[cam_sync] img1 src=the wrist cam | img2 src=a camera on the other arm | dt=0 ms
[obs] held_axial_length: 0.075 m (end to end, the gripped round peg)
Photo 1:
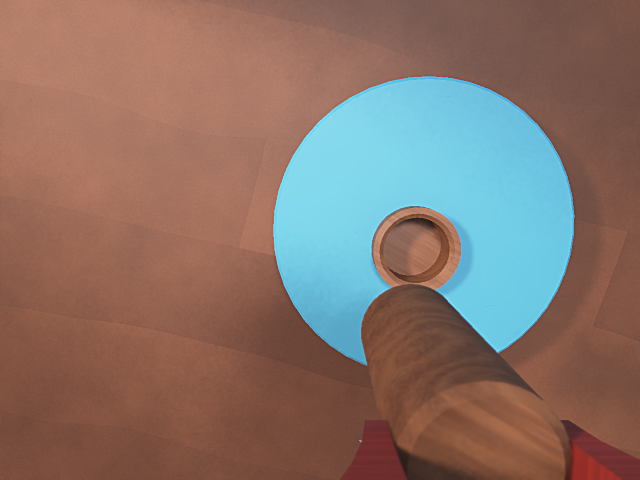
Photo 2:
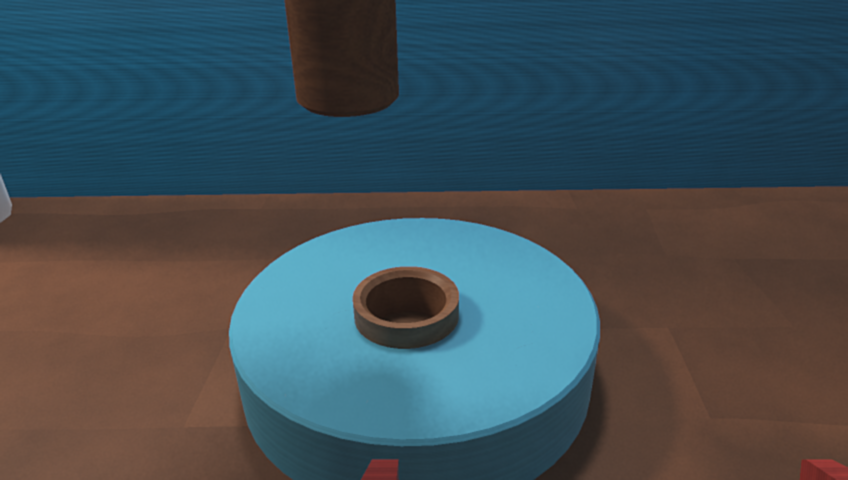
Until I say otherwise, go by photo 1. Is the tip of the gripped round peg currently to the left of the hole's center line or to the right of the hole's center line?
Left

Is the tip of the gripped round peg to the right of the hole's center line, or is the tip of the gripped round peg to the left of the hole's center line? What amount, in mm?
17 mm left

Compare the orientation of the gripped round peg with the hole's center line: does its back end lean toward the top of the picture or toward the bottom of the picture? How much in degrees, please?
0°

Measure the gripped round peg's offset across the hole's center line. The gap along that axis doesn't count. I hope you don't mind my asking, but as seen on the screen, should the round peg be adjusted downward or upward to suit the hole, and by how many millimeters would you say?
Upward, 12 mm

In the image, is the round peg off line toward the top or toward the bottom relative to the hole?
Toward the bottom
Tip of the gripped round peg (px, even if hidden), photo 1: [408, 329]
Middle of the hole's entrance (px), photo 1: [417, 251]
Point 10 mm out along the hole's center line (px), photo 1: [421, 254]
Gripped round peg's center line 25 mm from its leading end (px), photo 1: [424, 359]
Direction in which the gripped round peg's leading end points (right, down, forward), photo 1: [0.00, -0.15, 0.99]
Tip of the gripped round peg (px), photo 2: [348, 102]
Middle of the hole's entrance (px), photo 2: [405, 294]
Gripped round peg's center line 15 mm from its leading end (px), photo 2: [344, 50]
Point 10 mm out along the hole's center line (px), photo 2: [405, 272]
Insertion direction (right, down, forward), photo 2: [0.02, 0.86, 0.51]
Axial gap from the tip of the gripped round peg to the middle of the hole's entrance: 80 mm
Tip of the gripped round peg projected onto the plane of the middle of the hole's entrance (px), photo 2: [365, 320]
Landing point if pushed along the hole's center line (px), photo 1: [379, 276]
